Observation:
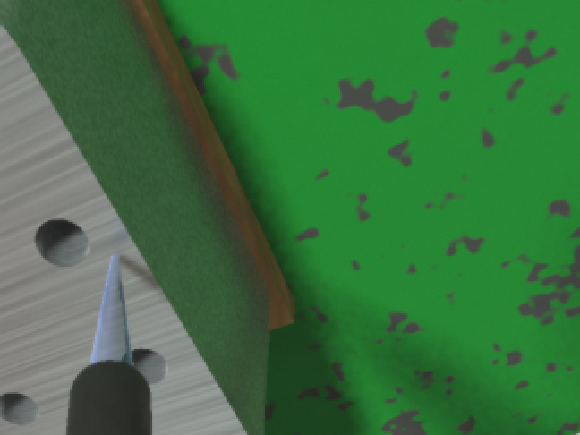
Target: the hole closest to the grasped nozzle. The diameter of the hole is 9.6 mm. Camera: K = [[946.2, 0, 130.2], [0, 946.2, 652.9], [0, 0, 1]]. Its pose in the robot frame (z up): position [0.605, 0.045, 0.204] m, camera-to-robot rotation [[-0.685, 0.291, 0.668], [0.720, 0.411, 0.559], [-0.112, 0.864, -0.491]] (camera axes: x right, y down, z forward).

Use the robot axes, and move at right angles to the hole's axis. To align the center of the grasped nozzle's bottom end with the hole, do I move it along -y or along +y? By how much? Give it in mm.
-y, 8 mm

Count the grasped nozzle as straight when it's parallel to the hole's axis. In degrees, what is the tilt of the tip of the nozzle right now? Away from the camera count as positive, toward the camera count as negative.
+19°

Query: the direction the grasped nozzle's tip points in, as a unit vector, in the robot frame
[0.30, 0.13, -0.95]

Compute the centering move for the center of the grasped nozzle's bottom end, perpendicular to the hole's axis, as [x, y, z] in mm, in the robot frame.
[5.9, -7.5, 0.0]

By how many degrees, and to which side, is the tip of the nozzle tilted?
2° to the left

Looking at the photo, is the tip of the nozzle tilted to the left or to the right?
To the left.

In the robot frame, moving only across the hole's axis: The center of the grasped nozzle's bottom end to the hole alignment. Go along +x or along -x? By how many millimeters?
+x, 6 mm

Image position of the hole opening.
x=62, y=243

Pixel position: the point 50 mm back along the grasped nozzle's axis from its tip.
x=110, y=393

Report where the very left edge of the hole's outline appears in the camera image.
x=35, y=236

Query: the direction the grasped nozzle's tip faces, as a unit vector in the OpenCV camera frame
[0.00, -0.67, 0.74]

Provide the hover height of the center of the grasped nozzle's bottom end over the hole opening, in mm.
2 mm

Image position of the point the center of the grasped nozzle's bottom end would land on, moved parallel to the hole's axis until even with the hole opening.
x=116, y=251

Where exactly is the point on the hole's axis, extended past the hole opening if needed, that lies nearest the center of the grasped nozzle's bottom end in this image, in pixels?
x=60, y=249
